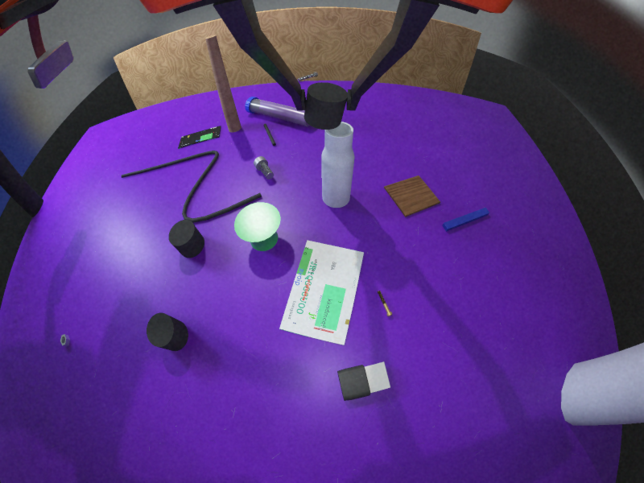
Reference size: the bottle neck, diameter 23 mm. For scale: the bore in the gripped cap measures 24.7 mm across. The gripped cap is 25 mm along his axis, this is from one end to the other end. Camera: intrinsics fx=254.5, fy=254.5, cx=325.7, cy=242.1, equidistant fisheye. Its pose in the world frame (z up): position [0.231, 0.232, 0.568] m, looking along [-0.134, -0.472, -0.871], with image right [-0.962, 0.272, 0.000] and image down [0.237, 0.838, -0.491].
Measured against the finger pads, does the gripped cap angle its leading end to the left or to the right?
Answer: left
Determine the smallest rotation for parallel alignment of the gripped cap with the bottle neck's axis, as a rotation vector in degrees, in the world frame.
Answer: [6, 8, 0]
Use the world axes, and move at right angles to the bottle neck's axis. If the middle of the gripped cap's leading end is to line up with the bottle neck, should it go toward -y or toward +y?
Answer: +y
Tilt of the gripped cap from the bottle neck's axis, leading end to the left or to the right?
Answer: left
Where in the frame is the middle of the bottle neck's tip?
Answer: (339, 128)
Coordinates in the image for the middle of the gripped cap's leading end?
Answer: (322, 118)
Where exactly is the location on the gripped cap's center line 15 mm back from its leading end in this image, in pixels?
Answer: (325, 103)
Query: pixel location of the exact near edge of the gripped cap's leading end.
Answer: (321, 129)
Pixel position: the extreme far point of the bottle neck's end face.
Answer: (339, 121)
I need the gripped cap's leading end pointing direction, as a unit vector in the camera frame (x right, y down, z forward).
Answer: [-0.15, 0.43, 0.89]
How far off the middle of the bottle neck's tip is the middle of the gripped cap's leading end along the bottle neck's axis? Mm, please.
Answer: 8.9 mm
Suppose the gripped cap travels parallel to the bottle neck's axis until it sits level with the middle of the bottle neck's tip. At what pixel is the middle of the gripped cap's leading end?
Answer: (322, 127)
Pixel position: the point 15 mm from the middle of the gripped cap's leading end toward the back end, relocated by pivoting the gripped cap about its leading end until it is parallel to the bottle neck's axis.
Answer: (322, 102)
